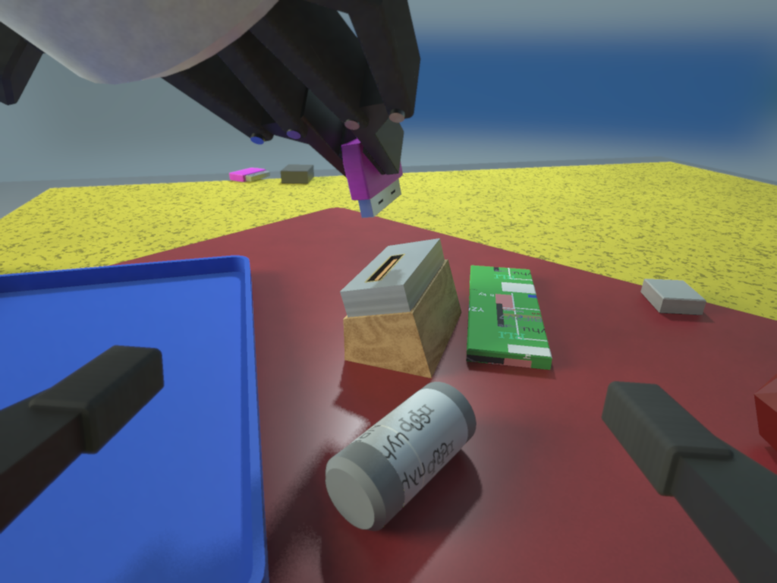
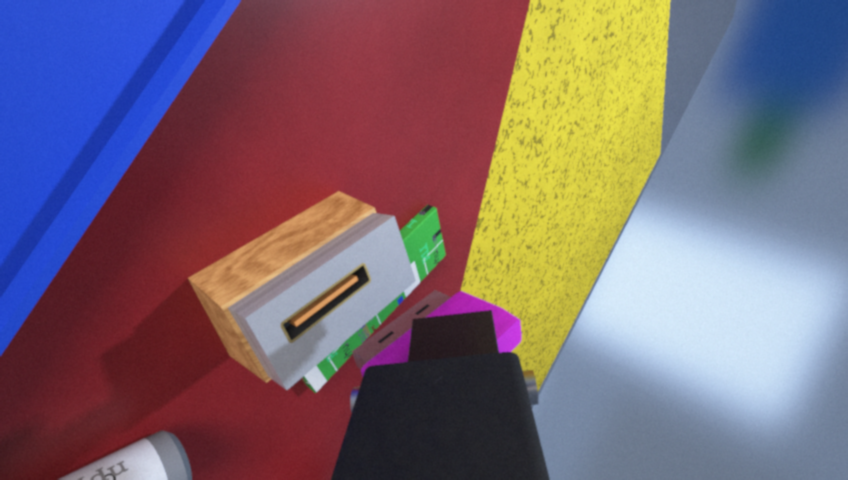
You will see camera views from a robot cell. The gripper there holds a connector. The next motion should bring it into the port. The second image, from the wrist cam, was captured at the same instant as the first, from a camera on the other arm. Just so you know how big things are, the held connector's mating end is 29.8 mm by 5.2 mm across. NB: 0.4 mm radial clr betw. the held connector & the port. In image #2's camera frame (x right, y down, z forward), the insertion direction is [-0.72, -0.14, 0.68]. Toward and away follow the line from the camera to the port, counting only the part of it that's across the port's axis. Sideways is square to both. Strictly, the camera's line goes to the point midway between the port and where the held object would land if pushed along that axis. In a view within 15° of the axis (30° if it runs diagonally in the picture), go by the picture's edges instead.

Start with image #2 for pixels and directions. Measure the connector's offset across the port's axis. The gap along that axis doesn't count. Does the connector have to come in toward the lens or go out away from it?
in

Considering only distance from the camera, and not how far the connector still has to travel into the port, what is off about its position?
It is too far from the camera

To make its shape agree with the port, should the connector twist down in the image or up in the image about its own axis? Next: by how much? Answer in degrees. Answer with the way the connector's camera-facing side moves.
3° down

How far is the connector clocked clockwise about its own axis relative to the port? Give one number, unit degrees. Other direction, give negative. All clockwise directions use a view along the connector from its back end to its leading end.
3
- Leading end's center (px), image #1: [382, 205]
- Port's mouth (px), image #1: [386, 267]
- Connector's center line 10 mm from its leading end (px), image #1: [378, 181]
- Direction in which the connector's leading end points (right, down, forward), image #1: [0.19, 0.89, 0.41]
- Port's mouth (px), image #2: [329, 300]
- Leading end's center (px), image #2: [397, 325]
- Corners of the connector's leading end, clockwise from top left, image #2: [351, 350], [434, 289], [437, 304], [356, 366]
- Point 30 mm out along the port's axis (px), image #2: [397, 328]
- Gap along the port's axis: 24.8 mm
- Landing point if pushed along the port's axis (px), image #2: [343, 303]
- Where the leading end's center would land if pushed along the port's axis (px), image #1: [397, 263]
